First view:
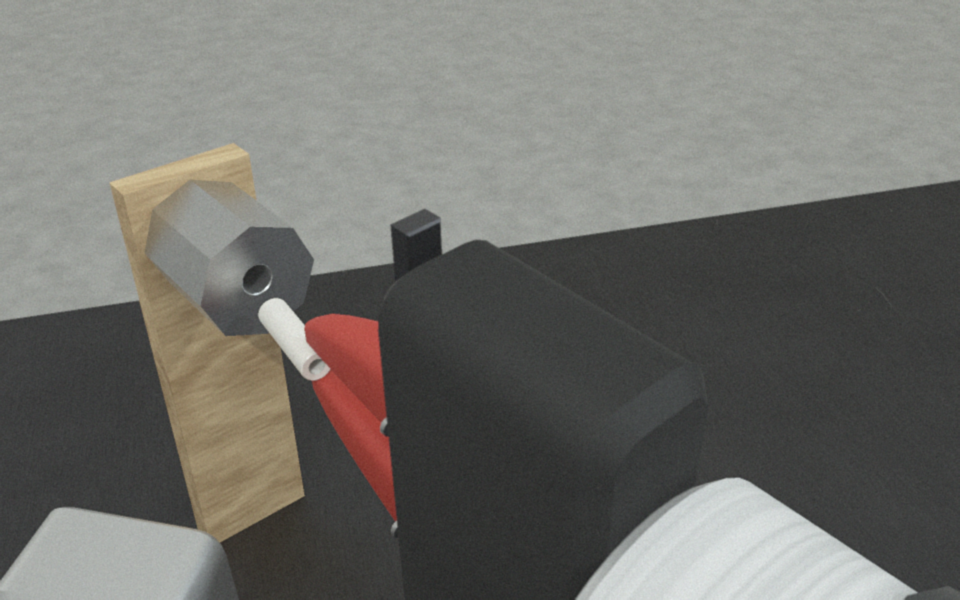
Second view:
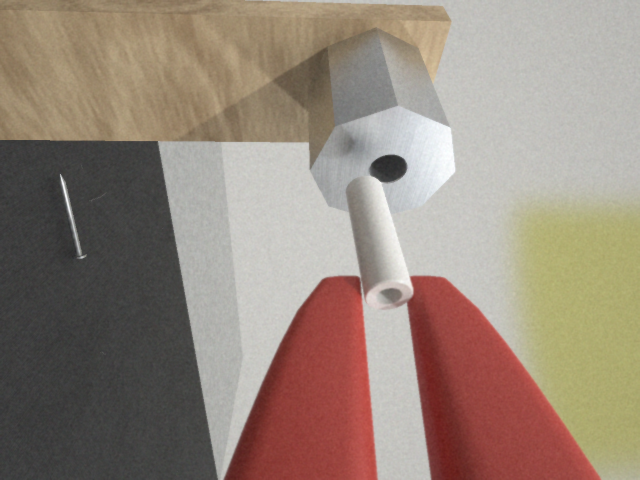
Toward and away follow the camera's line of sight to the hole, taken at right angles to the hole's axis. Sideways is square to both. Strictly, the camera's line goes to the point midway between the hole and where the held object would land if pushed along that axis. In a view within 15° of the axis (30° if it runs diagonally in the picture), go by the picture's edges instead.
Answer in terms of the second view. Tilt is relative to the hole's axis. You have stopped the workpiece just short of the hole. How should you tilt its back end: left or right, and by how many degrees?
Left, 3.5°
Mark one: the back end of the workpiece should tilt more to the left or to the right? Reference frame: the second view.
left
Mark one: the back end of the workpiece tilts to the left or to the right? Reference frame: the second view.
right
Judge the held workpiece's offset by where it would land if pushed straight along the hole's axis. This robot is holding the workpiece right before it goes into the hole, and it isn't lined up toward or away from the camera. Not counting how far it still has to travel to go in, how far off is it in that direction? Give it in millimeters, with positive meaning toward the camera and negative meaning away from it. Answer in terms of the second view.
+2.4 mm
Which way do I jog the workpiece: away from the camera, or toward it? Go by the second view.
away
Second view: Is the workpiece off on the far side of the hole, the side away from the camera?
No
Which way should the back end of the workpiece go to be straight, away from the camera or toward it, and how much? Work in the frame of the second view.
Away from the camera, 7.3 degrees.
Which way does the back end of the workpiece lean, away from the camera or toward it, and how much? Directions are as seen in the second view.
Toward the camera, 7.3 degrees.
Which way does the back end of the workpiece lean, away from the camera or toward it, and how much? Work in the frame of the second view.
Toward the camera, 7.3 degrees.
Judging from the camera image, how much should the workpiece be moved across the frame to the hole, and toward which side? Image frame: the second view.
6.6 mm toward the right
